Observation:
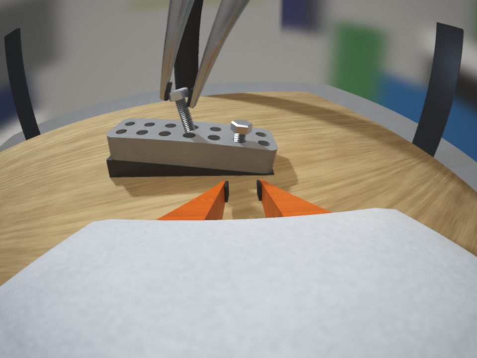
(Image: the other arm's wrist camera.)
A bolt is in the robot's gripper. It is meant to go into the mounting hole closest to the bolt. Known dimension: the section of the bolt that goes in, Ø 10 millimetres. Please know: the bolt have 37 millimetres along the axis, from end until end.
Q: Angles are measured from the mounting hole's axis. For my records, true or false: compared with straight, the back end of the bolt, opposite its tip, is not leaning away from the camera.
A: False

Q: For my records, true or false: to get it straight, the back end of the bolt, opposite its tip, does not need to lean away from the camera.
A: True

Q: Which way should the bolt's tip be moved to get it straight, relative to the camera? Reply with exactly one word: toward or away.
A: away

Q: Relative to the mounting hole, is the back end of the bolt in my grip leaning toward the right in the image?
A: No

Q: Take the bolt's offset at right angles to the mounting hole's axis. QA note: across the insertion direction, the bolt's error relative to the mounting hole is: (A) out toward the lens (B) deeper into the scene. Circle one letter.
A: B

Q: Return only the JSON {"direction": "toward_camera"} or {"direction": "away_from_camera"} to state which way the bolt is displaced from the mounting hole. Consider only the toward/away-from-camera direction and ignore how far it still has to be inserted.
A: {"direction": "away_from_camera"}

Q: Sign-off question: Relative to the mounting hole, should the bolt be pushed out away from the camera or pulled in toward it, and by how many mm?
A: In toward the camera, 3 mm
